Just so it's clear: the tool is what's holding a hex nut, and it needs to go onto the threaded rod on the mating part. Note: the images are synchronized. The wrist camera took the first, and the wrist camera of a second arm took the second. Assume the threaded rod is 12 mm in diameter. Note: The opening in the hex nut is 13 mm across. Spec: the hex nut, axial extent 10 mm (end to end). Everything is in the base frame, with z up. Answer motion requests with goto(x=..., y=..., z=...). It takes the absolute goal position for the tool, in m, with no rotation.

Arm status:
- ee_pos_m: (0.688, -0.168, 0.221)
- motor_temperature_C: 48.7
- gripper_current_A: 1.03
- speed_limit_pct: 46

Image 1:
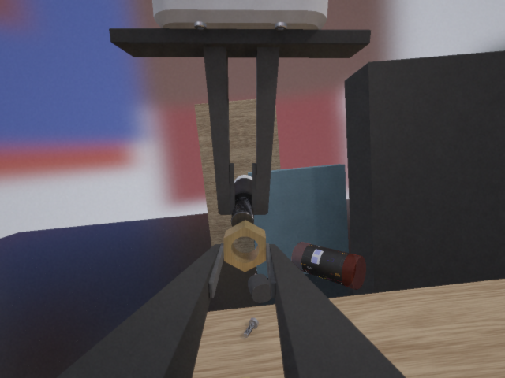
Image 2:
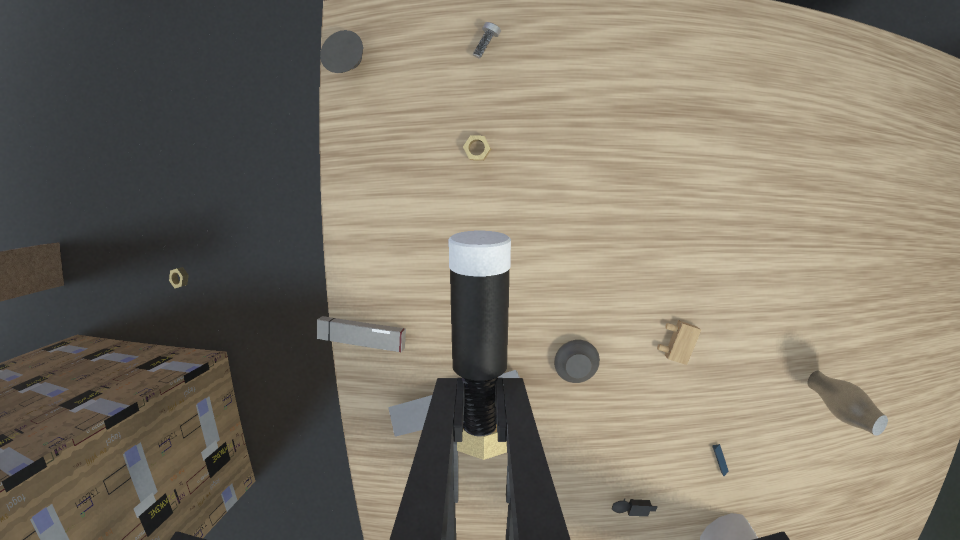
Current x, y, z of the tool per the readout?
(0.688, -0.168, 0.221)
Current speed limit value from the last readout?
46%
